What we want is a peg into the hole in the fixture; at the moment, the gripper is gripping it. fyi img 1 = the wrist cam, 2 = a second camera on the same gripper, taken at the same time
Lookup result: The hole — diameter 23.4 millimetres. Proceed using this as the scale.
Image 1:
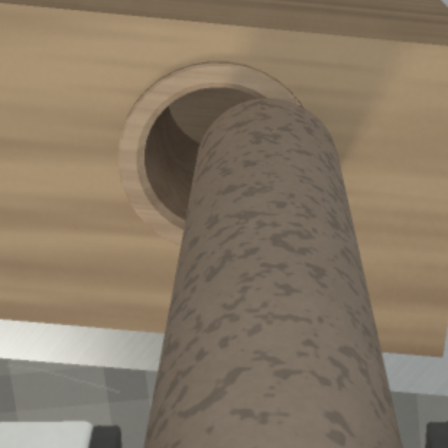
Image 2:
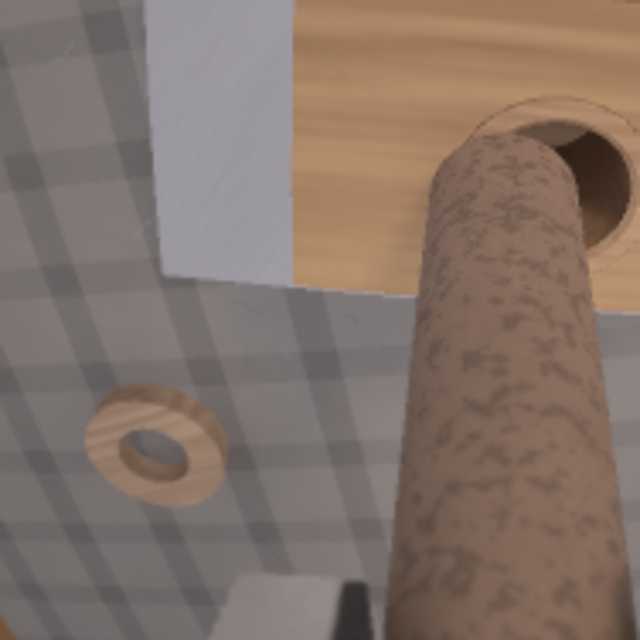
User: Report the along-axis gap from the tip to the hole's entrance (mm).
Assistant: 2 mm
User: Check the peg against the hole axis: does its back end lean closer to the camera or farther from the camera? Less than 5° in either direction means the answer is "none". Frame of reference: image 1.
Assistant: none
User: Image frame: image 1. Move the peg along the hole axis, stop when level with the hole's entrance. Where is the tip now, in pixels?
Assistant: (267, 162)
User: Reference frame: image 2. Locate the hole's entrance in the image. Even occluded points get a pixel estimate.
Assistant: (555, 195)
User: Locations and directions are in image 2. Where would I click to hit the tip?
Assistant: (503, 200)
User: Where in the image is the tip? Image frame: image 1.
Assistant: (267, 166)
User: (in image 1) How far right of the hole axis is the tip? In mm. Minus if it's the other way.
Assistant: 8
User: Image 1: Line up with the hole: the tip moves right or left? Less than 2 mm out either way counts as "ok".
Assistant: Left
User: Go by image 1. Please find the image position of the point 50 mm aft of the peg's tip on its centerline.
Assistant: (270, 327)
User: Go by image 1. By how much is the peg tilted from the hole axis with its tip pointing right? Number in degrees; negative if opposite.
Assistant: 0
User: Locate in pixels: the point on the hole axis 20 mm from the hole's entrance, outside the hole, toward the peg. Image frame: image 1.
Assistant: (212, 210)
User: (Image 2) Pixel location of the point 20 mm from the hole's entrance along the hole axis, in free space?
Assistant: (562, 268)
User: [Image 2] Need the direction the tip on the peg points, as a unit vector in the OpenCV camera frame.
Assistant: [-0.01, -0.50, 0.87]
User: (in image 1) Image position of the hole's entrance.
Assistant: (218, 161)
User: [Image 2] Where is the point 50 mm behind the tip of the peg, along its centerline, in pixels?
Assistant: (507, 429)
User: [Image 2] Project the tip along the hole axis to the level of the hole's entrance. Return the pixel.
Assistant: (503, 194)
